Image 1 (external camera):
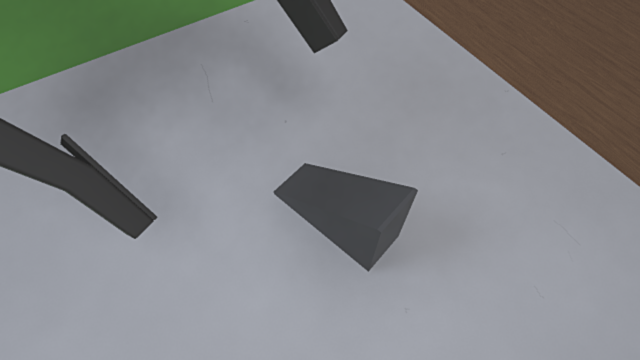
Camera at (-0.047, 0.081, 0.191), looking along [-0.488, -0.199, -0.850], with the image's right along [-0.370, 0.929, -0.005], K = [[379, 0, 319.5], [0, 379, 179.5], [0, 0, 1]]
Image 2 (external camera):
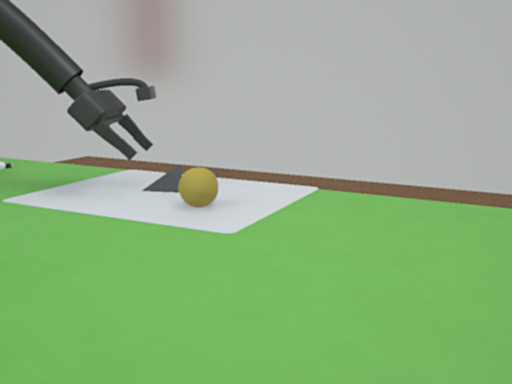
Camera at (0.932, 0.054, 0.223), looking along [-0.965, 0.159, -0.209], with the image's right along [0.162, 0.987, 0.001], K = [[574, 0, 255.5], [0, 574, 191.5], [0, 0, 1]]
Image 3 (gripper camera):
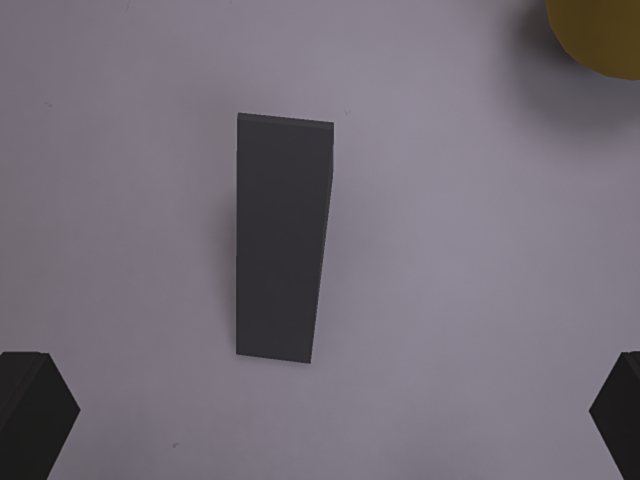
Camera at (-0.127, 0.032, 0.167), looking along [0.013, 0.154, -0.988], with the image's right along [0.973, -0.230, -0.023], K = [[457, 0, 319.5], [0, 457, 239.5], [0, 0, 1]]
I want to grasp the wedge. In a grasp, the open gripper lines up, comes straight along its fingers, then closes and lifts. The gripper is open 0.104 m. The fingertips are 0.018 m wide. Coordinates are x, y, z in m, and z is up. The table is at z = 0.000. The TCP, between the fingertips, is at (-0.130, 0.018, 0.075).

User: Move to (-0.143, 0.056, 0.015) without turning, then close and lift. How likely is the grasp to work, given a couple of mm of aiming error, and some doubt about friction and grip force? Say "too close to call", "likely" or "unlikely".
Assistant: likely

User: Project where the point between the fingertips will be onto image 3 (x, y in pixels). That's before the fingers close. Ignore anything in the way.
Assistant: (266, 250)

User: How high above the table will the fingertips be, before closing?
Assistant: 0.015 m

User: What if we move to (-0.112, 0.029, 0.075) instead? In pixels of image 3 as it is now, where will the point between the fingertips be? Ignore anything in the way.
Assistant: (403, 305)

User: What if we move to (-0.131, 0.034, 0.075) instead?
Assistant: (307, 305)
